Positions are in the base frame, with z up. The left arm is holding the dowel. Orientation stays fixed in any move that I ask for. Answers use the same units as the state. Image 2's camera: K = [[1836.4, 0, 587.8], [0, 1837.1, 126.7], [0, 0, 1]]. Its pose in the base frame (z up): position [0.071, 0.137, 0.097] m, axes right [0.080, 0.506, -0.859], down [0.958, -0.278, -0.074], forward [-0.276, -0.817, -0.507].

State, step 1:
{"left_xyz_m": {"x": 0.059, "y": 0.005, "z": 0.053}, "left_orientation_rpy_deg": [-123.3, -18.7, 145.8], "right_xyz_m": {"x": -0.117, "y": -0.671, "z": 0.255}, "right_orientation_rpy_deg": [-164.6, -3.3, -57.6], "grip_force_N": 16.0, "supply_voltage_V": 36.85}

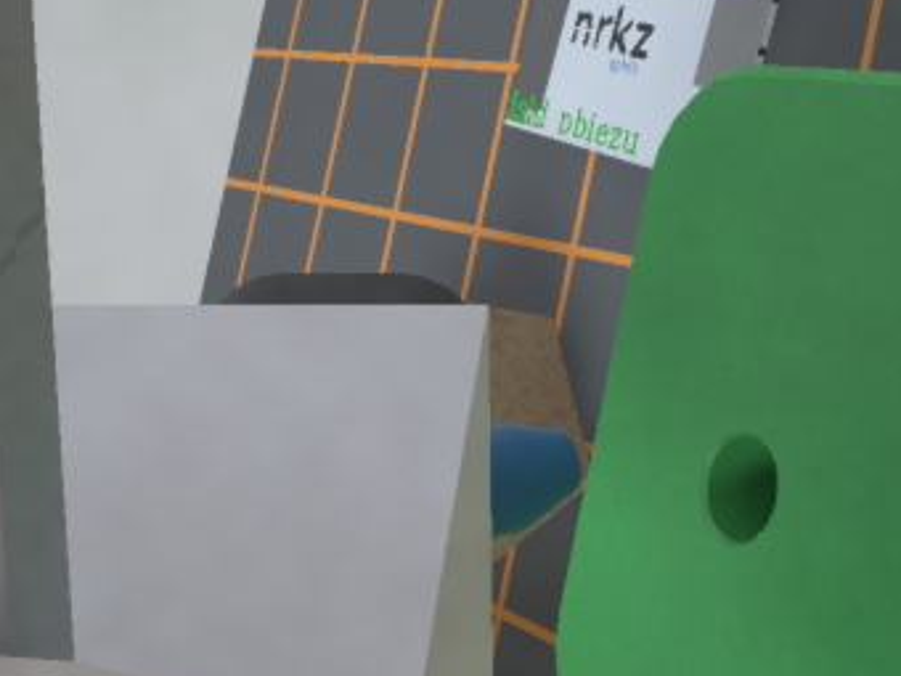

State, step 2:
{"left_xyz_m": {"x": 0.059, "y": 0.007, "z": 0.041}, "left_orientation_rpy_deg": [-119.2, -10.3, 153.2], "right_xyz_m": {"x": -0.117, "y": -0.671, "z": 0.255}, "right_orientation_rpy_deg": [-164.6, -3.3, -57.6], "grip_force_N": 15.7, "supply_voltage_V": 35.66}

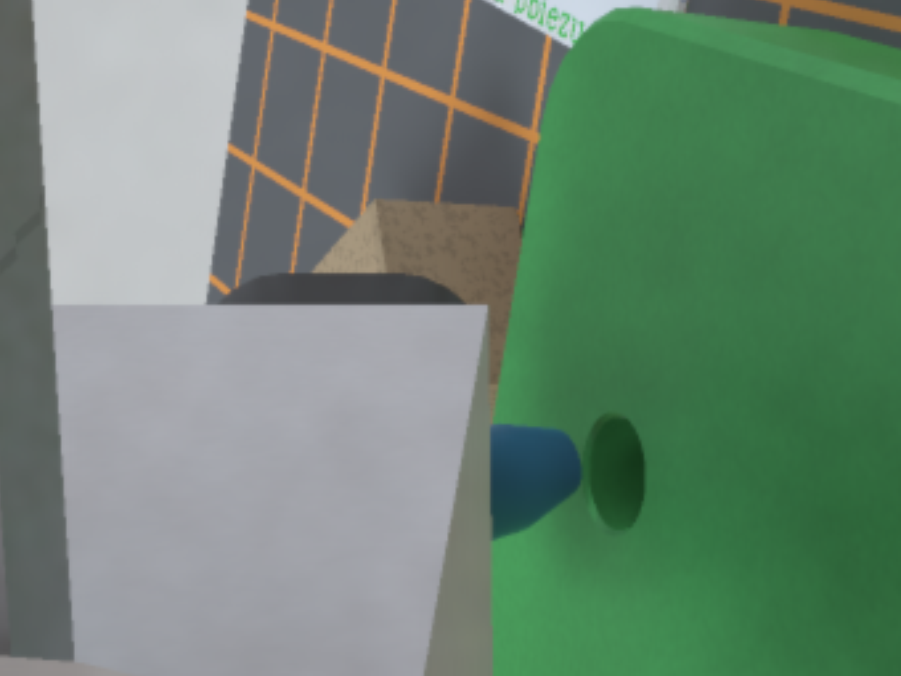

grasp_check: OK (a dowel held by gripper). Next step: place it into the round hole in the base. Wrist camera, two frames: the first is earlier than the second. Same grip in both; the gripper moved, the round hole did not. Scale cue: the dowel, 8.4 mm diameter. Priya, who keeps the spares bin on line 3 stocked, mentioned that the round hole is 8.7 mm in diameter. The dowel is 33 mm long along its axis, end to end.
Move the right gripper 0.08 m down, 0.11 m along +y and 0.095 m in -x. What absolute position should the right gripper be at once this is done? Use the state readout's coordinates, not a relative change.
{"x": -0.212, "y": -0.561, "z": 0.175}
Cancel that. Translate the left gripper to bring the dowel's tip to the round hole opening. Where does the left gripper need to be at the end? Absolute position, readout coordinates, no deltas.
{"x": 0.060, "y": 0.010, "z": 0.038}
